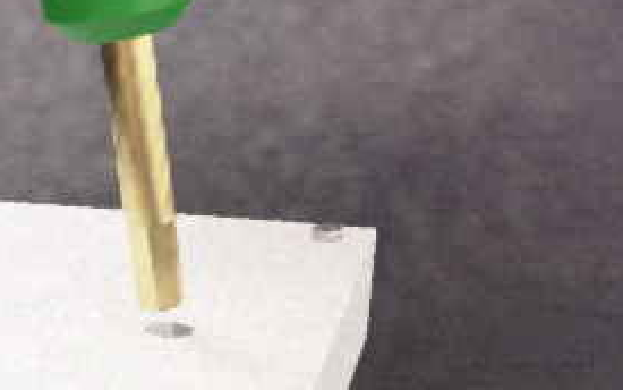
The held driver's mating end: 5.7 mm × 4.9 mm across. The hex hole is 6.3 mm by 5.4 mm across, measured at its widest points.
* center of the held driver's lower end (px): x=162, y=305
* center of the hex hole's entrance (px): x=169, y=329
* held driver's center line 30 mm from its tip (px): x=126, y=43
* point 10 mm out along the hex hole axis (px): x=174, y=244
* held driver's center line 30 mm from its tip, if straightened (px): x=177, y=40
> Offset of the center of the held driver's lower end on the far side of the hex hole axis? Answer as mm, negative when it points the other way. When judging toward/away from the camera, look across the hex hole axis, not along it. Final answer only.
1.8
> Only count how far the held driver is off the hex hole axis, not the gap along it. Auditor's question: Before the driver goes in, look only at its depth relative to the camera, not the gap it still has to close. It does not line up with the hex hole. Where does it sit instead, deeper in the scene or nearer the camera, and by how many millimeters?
Deeper in the scene, 1.8 mm
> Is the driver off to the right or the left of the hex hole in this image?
The left
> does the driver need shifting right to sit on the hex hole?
yes
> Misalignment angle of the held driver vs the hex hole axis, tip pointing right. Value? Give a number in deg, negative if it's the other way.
11
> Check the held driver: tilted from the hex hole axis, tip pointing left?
no
